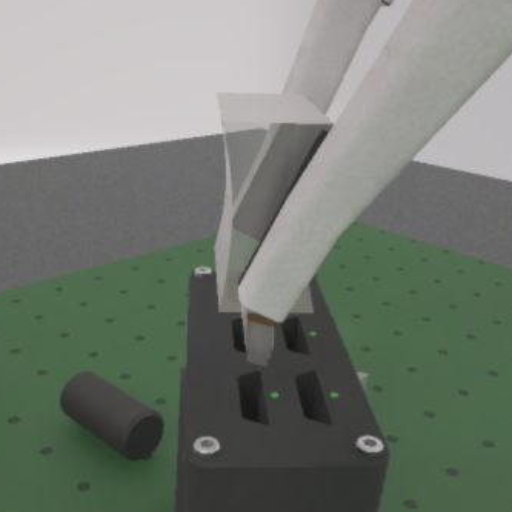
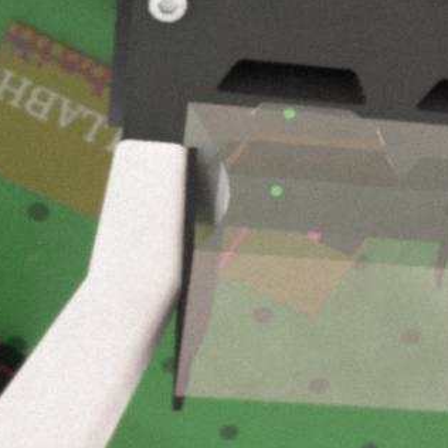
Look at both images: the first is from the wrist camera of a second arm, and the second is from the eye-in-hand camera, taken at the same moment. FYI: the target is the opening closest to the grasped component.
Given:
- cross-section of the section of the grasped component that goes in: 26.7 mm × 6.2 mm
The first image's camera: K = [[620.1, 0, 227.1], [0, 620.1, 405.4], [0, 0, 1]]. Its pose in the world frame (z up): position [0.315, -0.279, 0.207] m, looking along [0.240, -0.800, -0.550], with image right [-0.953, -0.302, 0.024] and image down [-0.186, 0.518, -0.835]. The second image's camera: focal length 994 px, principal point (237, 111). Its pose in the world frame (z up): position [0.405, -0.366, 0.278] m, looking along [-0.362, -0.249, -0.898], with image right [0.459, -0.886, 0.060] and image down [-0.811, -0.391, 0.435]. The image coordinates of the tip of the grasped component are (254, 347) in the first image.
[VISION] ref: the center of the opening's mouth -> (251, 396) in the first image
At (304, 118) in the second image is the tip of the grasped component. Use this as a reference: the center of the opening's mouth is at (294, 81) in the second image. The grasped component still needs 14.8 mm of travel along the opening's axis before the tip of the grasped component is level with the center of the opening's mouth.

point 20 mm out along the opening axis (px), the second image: (308, 132)

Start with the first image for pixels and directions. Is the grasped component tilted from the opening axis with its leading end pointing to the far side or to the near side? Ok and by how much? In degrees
0°
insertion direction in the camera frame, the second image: [-0.06, -0.44, 0.90]
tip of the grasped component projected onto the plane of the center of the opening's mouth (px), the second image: (294, 81)
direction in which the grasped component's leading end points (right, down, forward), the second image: [-0.06, -0.44, 0.90]
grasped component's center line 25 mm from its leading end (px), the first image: (259, 254)
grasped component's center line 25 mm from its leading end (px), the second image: (325, 194)
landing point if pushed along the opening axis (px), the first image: (251, 396)
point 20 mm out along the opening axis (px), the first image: (255, 329)
